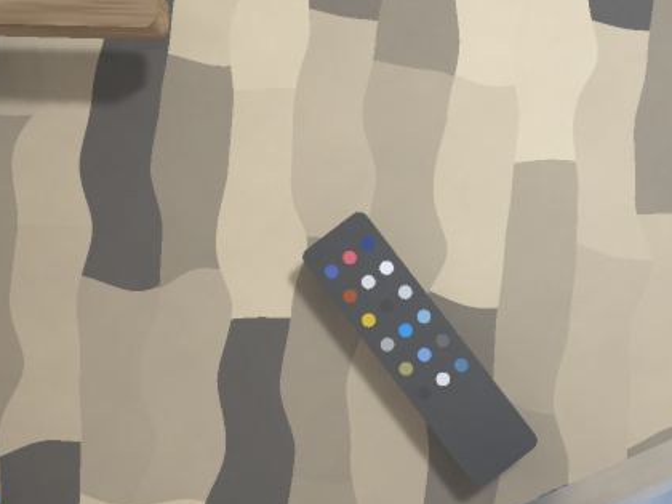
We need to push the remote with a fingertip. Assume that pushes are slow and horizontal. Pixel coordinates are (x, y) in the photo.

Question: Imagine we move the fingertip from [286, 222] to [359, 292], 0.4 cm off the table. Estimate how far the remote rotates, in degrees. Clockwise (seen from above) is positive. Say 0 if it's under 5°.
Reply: 0
